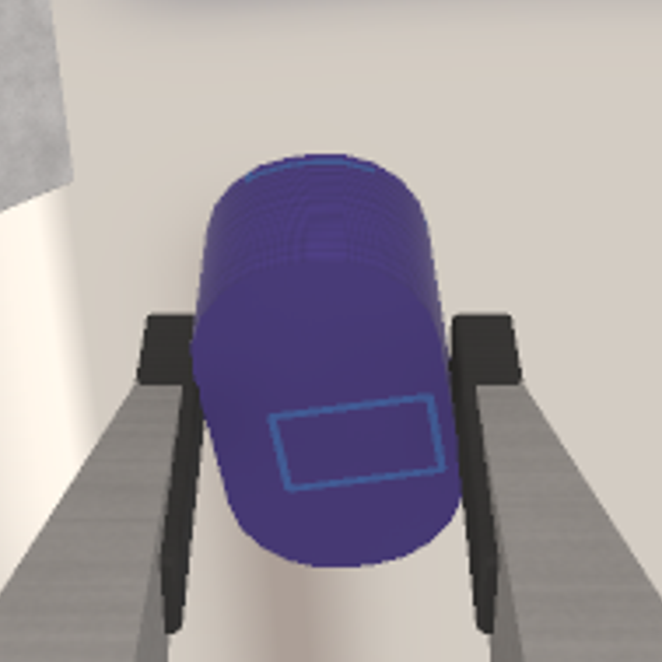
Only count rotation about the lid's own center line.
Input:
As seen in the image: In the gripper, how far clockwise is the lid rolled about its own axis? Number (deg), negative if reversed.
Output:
-10
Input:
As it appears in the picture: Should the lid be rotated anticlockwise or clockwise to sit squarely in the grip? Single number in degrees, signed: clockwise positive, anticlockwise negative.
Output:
+10
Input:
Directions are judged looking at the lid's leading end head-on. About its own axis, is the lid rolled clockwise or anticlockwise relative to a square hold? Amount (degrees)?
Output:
10° clockwise
